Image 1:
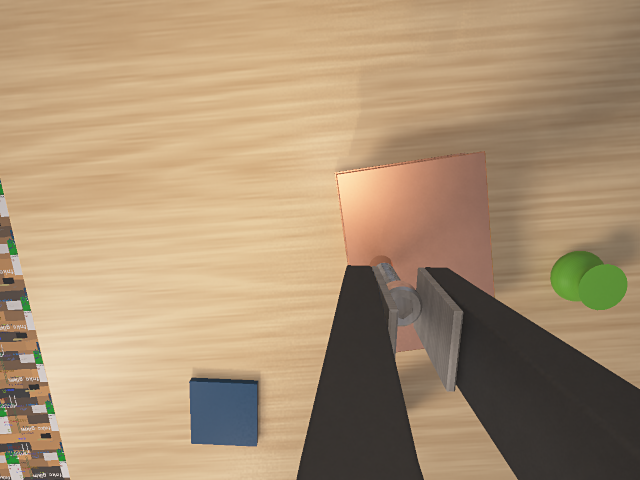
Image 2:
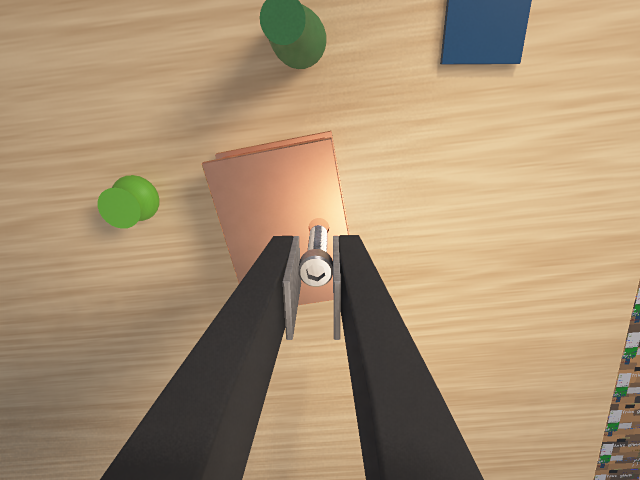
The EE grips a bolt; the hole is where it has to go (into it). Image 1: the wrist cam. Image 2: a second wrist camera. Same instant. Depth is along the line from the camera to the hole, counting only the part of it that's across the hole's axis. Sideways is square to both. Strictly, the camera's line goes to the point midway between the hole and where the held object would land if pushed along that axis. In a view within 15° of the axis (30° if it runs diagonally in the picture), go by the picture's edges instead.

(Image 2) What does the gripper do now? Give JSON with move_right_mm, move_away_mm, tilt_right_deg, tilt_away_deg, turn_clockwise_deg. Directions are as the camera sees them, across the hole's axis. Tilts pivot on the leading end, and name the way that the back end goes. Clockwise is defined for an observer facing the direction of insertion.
{"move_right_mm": 0.0, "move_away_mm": 0.2, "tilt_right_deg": 0, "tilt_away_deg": 0, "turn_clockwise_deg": 0}
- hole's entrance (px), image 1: (381,266)
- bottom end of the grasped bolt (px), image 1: (383,272)
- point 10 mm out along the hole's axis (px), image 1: (384,273)
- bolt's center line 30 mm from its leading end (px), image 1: (397,299)
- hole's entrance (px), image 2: (318,227)
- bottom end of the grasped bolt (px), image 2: (318,233)
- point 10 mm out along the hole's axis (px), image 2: (318,236)
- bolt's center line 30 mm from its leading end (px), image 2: (316,263)
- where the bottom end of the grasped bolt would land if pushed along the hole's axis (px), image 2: (319,227)
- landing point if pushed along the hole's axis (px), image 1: (380,267)
